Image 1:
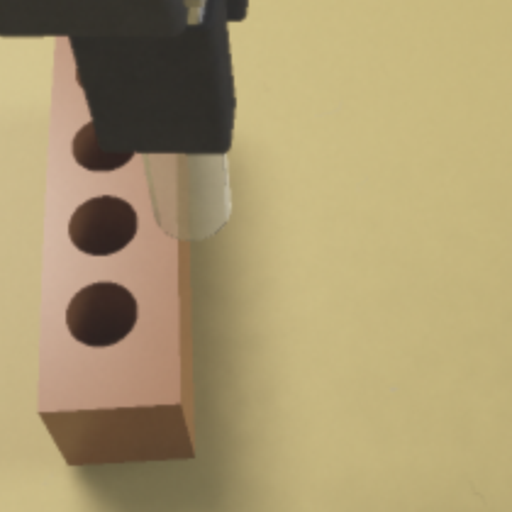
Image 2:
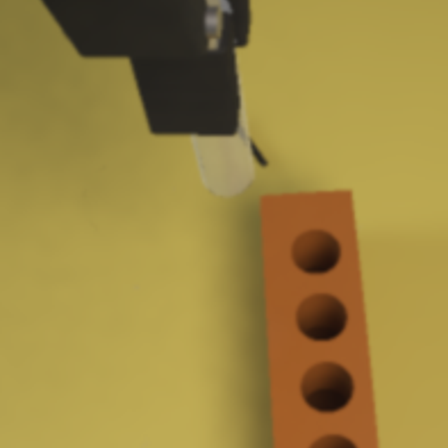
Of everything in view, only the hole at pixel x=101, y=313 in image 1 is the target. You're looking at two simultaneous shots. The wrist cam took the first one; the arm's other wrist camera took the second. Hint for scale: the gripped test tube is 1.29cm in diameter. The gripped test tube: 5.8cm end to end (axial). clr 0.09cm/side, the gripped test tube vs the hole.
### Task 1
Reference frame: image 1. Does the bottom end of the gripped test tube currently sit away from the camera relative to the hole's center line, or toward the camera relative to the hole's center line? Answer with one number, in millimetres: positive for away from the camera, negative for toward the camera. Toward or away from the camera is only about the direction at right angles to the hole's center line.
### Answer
-7

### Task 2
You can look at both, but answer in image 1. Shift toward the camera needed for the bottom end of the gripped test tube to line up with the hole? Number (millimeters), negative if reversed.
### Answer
-7

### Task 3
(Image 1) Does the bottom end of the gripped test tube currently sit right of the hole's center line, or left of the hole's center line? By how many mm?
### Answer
right, 20 mm

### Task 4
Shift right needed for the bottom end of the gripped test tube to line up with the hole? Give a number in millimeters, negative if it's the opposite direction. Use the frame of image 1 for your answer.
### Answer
-20
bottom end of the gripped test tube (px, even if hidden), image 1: (192, 210)
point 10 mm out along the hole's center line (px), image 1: (93, 290)
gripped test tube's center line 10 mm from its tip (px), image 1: (187, 177)
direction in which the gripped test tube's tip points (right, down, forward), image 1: [0.00, 0.35, 0.94]
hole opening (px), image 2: (316, 251)
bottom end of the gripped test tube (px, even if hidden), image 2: (228, 176)
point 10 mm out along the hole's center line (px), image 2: (316, 235)
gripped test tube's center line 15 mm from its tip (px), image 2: (221, 141)
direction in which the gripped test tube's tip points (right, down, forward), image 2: [0.05, 0.36, 0.93]
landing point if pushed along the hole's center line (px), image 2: (241, 248)
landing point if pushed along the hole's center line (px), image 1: (210, 318)
